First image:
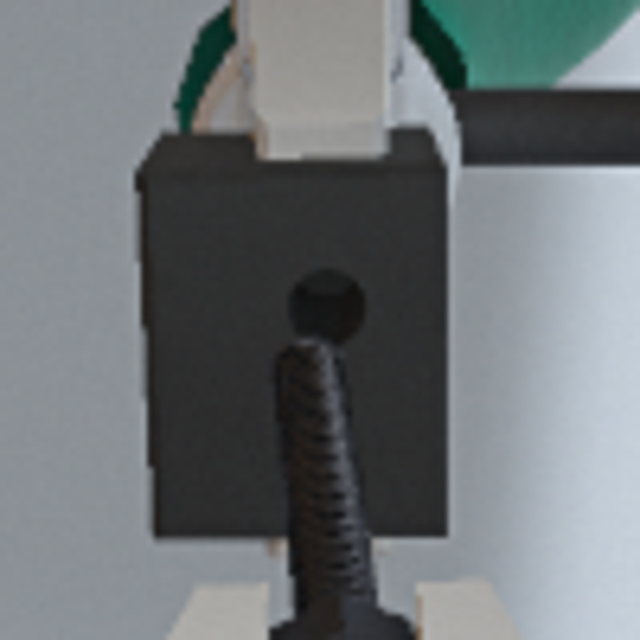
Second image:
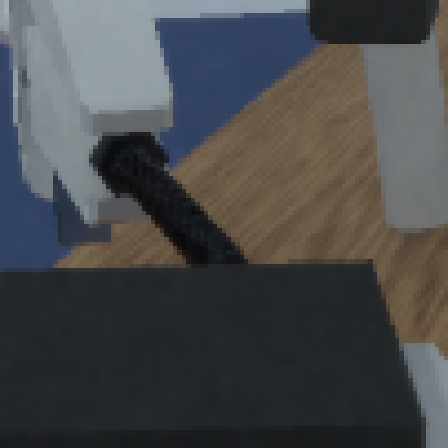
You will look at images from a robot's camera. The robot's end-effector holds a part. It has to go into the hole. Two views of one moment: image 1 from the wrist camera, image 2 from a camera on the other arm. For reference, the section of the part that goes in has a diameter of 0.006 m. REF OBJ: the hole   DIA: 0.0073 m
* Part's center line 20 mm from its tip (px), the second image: (169, 206)
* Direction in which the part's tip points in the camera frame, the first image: [-0.04, -0.58, 0.82]
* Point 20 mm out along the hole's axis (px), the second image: (228, 274)

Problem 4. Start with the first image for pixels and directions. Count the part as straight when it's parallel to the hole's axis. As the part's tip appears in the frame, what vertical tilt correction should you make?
Tip tilted down

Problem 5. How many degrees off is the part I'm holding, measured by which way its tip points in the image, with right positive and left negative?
-4°

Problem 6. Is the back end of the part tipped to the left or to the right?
right

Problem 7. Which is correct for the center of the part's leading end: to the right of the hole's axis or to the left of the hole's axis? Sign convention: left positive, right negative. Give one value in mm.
+2

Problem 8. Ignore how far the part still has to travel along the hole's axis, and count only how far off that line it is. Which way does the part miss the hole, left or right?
left
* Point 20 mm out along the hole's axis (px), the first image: (327, 358)
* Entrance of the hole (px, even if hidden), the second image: (237, 359)
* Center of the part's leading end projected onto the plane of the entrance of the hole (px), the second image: (239, 372)
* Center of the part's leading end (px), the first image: (307, 365)
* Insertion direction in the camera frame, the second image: [-0.03, 0.40, -0.92]
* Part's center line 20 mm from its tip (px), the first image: (325, 519)
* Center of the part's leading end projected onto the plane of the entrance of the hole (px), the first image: (309, 306)
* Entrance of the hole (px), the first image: (326, 308)
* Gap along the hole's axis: 23 mm
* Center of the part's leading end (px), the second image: (229, 275)
